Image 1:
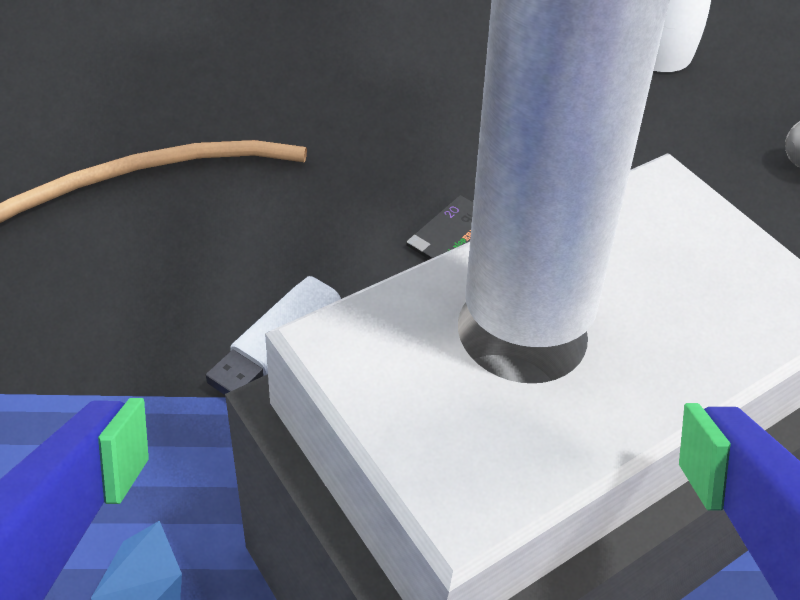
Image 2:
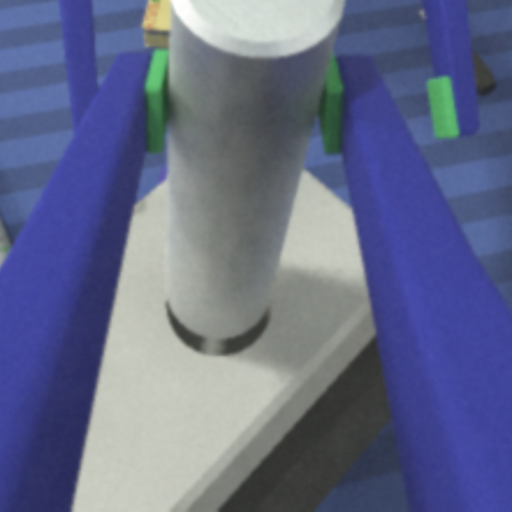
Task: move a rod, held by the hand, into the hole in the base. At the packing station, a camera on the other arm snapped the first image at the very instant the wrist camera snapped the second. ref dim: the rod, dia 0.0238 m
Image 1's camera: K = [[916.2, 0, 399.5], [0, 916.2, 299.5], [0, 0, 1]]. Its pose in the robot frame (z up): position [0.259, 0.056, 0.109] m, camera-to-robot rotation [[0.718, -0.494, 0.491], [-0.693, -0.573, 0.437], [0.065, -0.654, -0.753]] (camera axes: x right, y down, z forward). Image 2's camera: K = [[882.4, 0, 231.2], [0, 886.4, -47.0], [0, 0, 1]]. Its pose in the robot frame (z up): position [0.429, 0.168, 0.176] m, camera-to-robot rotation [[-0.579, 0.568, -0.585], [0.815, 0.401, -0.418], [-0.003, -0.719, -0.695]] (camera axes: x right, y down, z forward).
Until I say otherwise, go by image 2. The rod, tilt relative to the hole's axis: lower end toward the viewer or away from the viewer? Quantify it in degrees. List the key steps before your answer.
If it were straight, the rod would be seen about 25° from end-on
It's seen about 21° from end-on
Its rear end leans 25 - 21 = 4° toward the viewer, so its lower end points away from the viewer
=> 4 deg away

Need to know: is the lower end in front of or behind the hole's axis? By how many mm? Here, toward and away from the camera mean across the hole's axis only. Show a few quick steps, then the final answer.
Image 2: lower end at x=218, y=286, hole at x=219, y=301
Image 1: lower end at x=530, y=304, hole at x=522, y=330
Let g be the gap along the axis, d the offset away from image 2's camera, and s the offset to the right in image 2
s ≈ -0.1 mm
In image 2 it looks 3.3 mm out along the axis: 0.41 g + 0.91 d = 3.3
In image 1 it looks 4.9 mm out along the axis: 0.65 g - 0.75 d - 0.1 s = 4.9
Solving: g = 7.7 mm, d = 0.2 mm
=> 0.2 mm behind
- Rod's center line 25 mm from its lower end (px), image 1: x=547, y=194
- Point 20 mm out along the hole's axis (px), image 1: x=542, y=256
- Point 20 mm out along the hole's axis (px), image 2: x=218, y=260
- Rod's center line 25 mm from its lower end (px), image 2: x=224, y=238
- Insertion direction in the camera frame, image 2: [0.00, 0.72, 0.70]
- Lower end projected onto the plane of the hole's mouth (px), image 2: x=218, y=301
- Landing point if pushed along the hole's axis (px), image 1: x=523, y=330
